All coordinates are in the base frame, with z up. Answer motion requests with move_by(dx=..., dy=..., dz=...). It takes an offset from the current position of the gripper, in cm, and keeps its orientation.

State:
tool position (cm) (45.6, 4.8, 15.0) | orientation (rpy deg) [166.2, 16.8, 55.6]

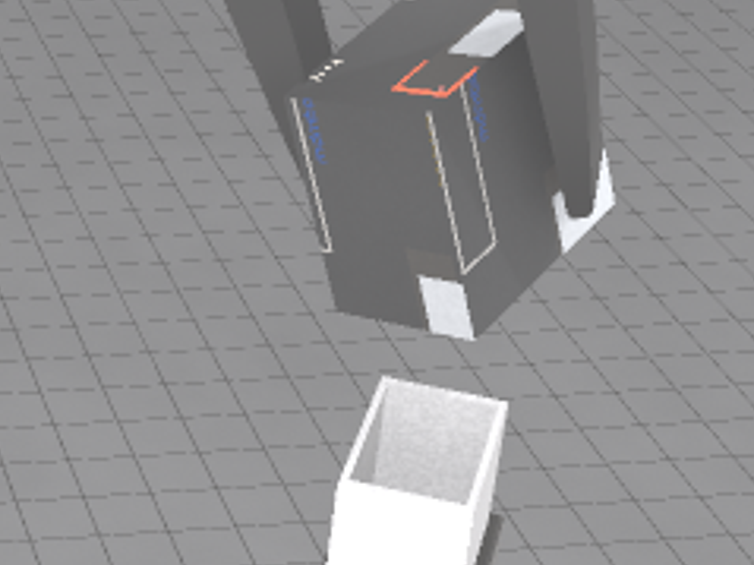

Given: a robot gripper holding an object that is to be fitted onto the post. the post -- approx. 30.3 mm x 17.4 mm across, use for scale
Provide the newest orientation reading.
[166.2, 16.8, 55.6]
